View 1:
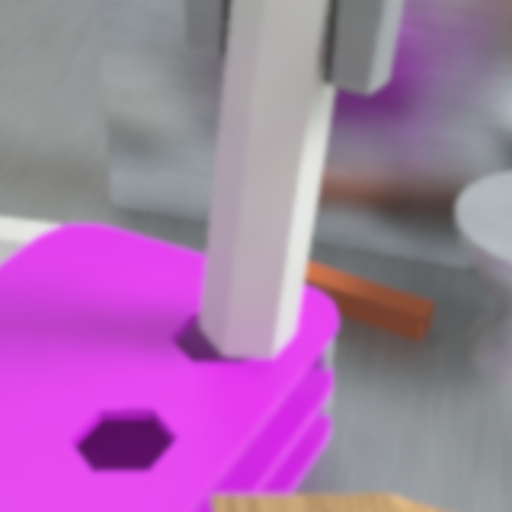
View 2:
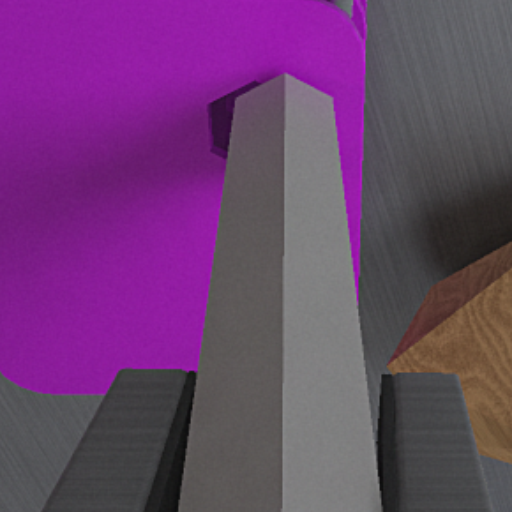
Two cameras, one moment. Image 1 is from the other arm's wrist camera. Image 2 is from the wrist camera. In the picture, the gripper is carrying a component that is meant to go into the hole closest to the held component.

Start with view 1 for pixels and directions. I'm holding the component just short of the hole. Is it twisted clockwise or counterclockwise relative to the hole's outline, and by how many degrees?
Clockwise, 2 degrees.

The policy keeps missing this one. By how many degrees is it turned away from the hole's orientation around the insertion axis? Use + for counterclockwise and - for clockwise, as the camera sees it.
-2°

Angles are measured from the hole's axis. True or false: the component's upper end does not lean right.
false

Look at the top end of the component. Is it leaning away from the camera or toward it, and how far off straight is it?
Toward the camera, 3 degrees

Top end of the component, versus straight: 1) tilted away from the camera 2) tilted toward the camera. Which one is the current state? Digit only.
2

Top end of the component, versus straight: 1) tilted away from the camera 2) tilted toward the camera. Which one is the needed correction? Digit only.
1

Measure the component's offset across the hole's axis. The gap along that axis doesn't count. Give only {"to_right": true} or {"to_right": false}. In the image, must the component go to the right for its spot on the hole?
{"to_right": false}

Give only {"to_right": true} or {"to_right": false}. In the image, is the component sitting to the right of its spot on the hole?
{"to_right": true}
